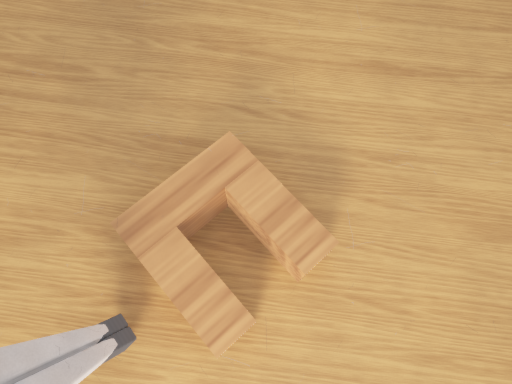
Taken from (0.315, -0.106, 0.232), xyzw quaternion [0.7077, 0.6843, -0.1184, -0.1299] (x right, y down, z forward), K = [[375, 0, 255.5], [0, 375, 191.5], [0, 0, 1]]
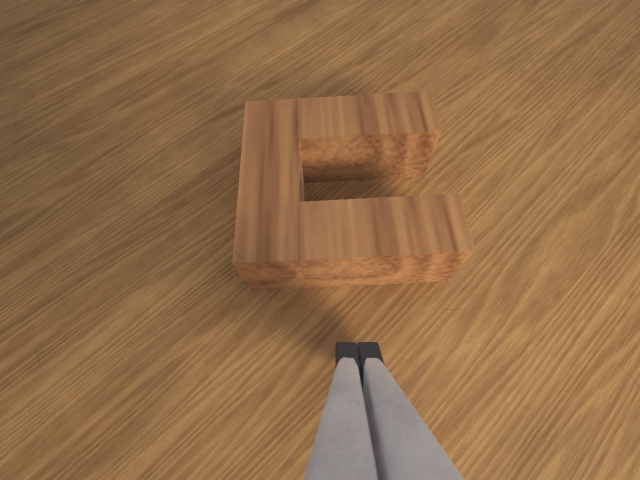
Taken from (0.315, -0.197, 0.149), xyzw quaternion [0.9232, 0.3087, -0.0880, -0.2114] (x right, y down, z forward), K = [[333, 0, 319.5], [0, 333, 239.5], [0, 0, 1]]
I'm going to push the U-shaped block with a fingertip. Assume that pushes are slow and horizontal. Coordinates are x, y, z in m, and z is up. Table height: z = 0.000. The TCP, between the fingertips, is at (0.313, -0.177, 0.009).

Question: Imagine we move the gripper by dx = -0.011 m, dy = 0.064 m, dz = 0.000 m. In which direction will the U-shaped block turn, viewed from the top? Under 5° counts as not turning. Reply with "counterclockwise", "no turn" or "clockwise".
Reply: counterclockwise

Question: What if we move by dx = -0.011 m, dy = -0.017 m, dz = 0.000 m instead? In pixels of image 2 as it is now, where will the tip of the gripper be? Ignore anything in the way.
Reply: (308, 377)

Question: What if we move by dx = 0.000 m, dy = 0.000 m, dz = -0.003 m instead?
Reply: (356, 358)

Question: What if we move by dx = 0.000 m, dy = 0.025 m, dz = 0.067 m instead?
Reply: (433, 237)
